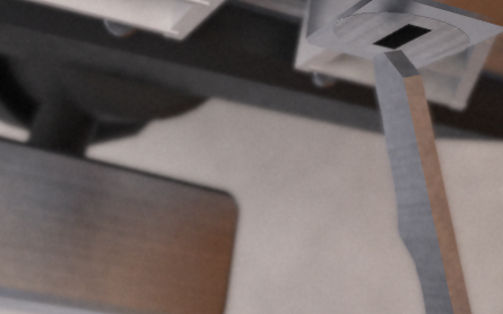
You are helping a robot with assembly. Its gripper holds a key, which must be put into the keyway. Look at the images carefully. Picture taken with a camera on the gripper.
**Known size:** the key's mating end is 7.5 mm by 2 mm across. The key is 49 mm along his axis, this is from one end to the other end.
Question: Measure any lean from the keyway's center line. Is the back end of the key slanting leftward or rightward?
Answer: It slants rightward.
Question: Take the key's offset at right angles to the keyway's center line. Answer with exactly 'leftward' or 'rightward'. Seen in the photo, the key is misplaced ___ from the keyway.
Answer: leftward
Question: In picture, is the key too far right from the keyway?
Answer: No
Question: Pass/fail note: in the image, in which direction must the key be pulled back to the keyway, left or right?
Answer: Right
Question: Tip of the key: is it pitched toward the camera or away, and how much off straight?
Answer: Toward, 9.6°
